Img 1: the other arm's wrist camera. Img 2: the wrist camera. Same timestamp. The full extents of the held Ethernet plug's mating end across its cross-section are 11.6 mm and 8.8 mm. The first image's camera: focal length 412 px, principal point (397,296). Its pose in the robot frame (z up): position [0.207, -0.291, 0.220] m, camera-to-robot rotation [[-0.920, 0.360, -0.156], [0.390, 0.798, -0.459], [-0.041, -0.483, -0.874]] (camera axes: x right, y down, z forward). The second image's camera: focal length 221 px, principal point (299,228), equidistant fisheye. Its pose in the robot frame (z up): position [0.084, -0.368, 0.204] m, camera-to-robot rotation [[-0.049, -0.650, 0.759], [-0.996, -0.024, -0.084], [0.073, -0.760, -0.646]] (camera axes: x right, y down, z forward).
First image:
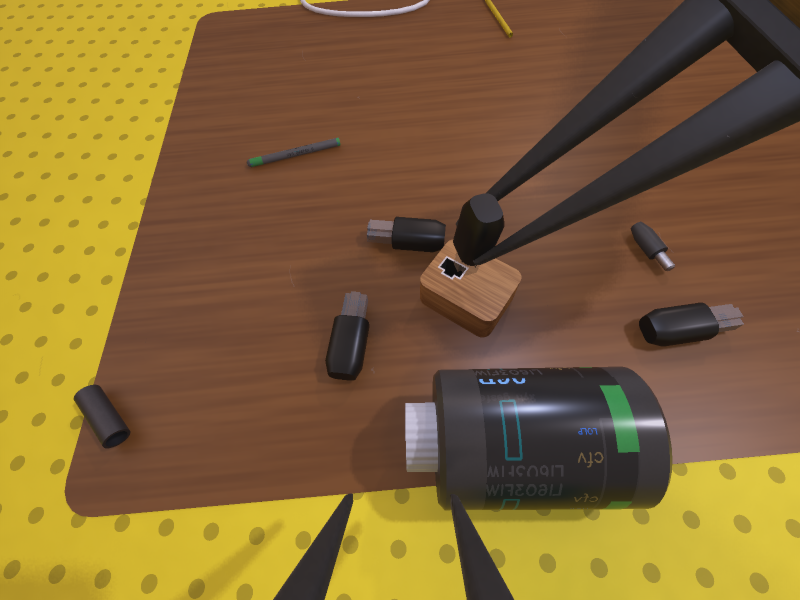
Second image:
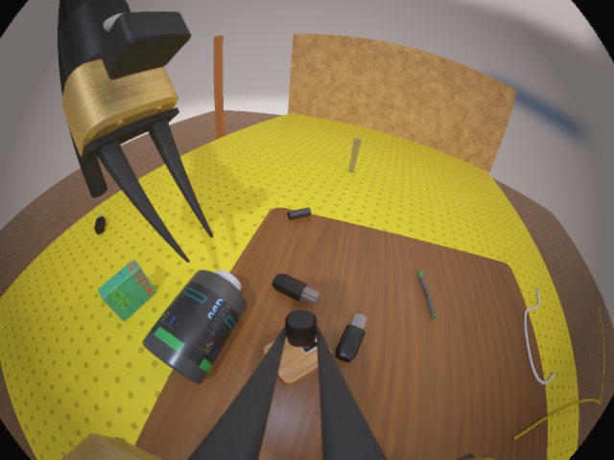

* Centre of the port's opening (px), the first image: (453,267)
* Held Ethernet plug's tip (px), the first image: (465,264)
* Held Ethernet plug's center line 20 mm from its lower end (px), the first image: (473,242)
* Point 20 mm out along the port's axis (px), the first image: (456,244)
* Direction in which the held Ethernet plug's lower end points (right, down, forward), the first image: [-0.03, 0.42, 0.91]
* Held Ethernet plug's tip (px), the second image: (301,343)
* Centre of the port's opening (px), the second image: (309,345)
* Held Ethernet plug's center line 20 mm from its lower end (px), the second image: (301,334)
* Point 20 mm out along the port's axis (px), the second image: (313,336)
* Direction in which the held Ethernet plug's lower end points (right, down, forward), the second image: [0.02, 0.73, 0.68]
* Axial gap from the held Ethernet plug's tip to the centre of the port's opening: 11.7 mm
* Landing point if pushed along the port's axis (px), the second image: (300,348)
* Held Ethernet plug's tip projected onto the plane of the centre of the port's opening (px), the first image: (463,277)

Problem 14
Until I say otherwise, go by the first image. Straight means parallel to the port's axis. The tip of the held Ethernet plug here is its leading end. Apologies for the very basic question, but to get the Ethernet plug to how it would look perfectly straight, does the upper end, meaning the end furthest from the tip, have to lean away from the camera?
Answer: Yes

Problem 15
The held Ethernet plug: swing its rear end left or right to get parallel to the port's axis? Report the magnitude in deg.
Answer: Left, 5 degrees

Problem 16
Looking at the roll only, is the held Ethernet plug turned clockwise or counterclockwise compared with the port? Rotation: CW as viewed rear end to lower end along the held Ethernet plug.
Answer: Clockwise

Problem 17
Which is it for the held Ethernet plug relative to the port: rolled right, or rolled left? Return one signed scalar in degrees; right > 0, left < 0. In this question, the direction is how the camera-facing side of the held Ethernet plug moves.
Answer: -36

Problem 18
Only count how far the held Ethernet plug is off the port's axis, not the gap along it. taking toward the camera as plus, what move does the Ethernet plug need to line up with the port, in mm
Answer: -4.8 mm

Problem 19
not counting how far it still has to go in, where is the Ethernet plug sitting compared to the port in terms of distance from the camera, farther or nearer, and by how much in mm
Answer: nearer, 4.8 mm

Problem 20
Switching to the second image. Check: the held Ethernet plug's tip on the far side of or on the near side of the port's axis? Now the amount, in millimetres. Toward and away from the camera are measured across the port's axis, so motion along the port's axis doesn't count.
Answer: Near side, 4.4 mm

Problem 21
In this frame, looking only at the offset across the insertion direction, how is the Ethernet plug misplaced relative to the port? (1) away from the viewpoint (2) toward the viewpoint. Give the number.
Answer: 2
